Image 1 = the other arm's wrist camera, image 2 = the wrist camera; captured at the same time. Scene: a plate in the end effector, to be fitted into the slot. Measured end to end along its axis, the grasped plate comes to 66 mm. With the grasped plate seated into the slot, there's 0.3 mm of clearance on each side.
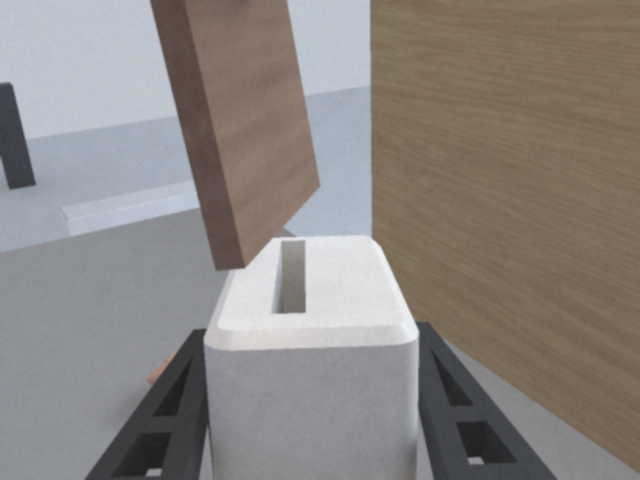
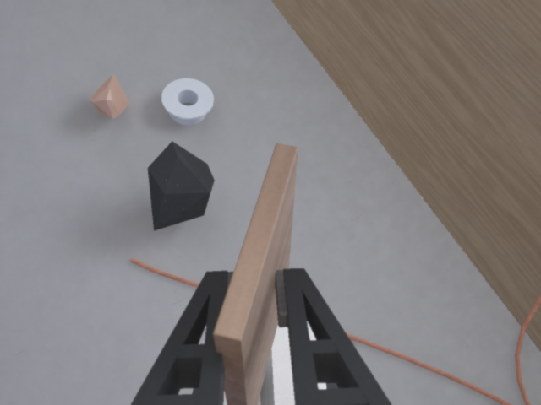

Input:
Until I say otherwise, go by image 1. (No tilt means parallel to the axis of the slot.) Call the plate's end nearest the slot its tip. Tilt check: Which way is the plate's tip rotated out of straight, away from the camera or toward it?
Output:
The tip is rotated 3° away from the camera.

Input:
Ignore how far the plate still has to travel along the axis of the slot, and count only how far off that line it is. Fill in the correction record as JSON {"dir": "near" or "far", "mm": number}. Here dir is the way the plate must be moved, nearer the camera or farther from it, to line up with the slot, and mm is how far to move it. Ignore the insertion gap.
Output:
{"dir": "far", "mm": 2.4}

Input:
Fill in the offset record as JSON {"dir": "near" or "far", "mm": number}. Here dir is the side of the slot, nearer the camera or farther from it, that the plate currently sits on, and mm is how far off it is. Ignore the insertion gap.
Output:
{"dir": "near", "mm": 2.4}

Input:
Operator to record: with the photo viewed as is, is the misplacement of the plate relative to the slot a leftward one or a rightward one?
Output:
Leftward

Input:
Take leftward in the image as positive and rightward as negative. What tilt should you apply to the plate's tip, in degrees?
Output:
9°
